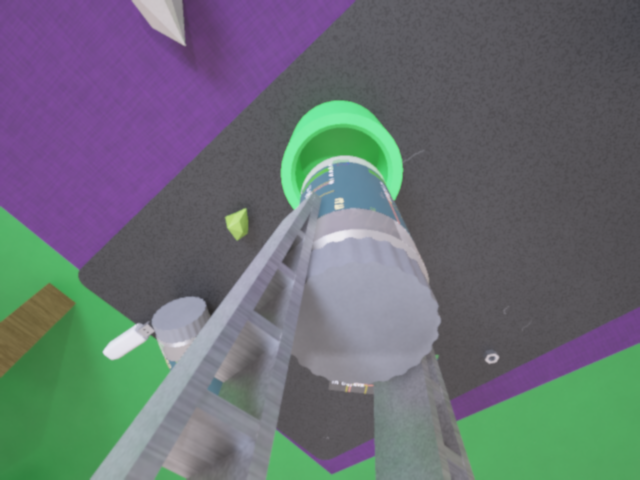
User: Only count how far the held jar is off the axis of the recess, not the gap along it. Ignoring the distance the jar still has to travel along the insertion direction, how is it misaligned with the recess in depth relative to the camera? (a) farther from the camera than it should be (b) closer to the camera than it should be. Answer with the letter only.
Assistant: a
